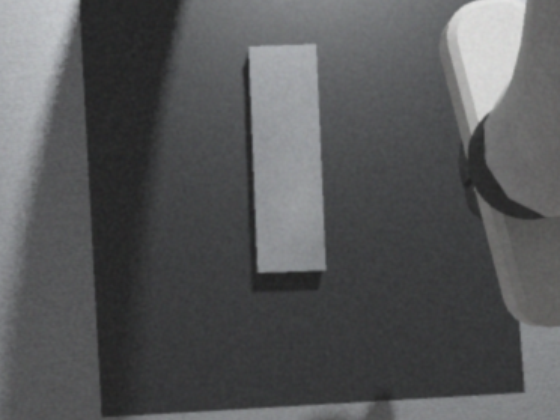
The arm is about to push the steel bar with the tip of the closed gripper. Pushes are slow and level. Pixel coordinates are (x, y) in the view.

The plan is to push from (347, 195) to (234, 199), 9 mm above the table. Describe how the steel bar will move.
It slides, and turns clockwise by about 45° (seen from above).
